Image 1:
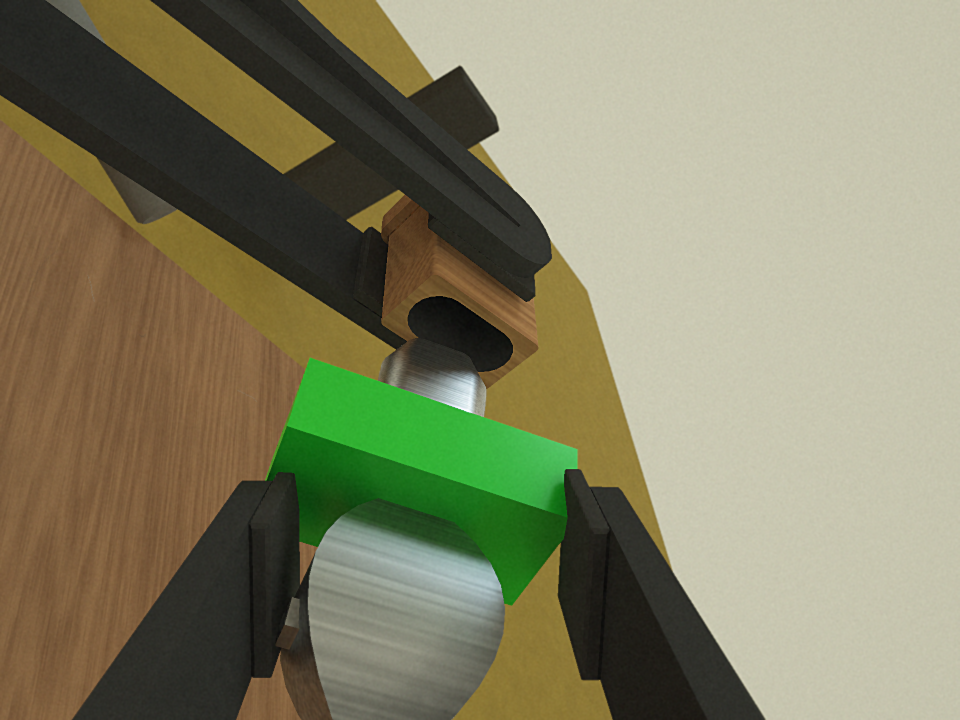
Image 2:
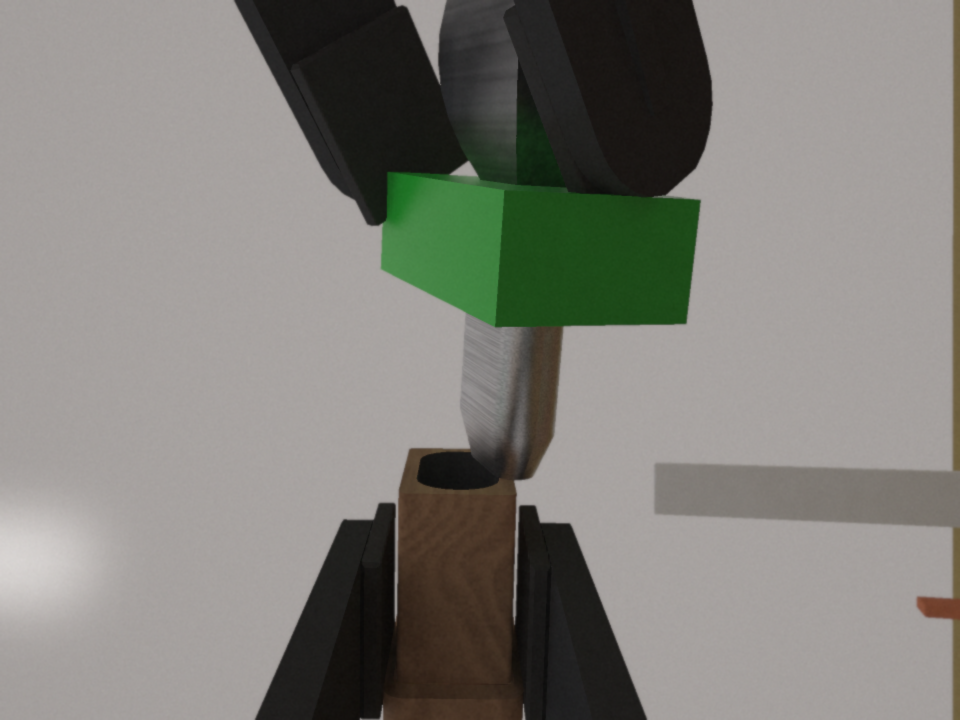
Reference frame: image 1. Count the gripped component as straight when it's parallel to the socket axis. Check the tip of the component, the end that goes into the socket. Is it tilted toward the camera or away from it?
Away from it

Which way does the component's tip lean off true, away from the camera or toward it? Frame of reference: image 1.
Away

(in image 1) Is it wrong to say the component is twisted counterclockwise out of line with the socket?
No

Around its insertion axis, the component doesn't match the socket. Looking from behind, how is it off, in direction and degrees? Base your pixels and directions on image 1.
Counter-clockwise by 21°

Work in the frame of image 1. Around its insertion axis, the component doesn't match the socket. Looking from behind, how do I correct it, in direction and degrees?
Clockwise by 21°

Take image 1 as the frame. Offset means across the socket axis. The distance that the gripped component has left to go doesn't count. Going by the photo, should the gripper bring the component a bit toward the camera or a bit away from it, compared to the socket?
A bit toward the camera, 4 mm.

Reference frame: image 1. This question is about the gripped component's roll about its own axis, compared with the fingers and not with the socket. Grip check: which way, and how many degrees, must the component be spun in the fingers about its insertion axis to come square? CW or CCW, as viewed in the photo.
CCW 19°

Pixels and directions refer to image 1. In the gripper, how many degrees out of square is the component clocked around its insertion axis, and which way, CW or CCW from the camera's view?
19° CW

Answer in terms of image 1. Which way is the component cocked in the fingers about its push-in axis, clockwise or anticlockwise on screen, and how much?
clockwise, 19°

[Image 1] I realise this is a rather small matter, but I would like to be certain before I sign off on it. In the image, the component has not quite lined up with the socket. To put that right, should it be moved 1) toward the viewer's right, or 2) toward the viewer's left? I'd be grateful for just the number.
1

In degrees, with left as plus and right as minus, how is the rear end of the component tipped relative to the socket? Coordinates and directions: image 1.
+6°
